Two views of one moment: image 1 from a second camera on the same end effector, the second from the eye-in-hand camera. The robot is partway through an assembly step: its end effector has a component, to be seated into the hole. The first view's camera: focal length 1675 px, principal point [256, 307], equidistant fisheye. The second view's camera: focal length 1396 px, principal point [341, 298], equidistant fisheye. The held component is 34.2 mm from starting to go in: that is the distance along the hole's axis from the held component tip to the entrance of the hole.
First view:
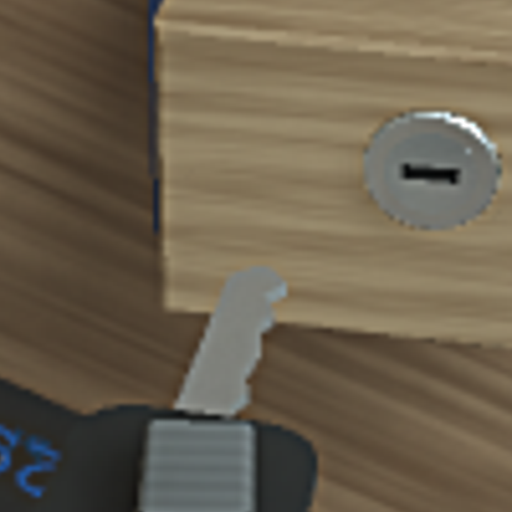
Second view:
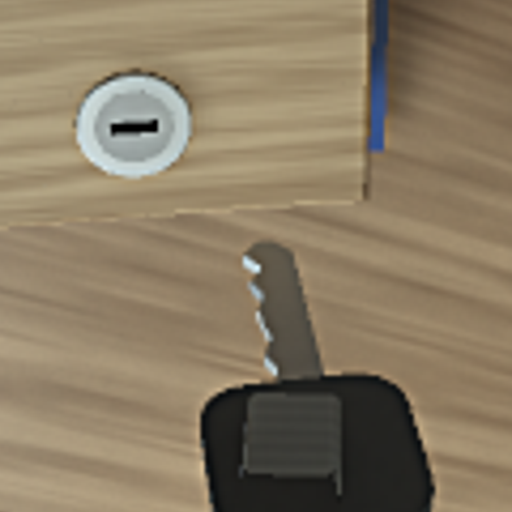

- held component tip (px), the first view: [263, 272]
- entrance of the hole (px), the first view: [431, 174]
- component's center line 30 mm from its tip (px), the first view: [211, 410]
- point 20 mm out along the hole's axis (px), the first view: [418, 251]
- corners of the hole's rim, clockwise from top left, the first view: [403, 164], [459, 170], [458, 183], [402, 177]
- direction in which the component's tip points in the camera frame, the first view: [0.20, -0.54, 0.81]
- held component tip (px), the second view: [264, 246]
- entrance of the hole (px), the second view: [134, 127]
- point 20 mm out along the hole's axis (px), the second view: [136, 186]
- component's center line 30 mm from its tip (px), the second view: [294, 374]
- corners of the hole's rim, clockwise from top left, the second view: [109, 123], [157, 119], [158, 131], [110, 135]
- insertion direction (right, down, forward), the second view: [-0.15, -0.58, 0.80]
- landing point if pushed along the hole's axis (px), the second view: [244, 139]
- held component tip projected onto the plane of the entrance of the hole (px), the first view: [303, 138]

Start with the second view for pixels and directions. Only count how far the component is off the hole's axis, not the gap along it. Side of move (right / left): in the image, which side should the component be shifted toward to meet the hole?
Left

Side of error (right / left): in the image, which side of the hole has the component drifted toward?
Right

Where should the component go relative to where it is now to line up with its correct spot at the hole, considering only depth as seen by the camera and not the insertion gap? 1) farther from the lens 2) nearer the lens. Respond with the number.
2

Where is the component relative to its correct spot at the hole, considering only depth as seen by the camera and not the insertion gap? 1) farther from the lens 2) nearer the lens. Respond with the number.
1

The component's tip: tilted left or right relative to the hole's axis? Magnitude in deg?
left, 2°

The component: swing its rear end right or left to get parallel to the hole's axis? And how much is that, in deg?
left, 2°

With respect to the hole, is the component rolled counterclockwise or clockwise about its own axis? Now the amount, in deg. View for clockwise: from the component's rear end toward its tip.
0°

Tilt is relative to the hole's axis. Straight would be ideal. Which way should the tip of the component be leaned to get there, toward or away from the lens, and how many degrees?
Away from the lens, 3°

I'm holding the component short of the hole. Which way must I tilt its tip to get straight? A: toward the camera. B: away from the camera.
B
